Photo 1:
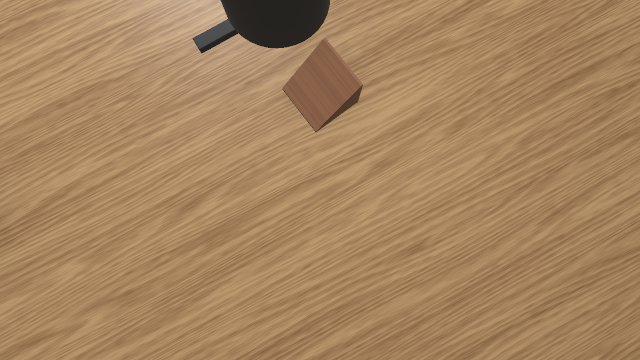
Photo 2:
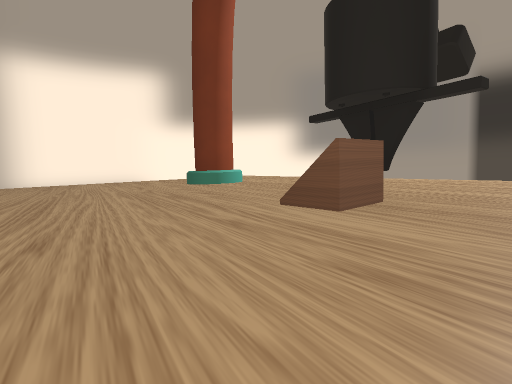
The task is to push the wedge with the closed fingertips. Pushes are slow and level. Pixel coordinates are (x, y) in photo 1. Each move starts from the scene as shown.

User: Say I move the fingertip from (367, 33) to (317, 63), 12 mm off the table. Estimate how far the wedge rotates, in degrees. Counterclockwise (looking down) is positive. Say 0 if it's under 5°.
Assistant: 46

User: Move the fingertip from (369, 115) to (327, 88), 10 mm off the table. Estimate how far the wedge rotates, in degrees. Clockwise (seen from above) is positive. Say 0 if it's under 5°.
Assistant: 0
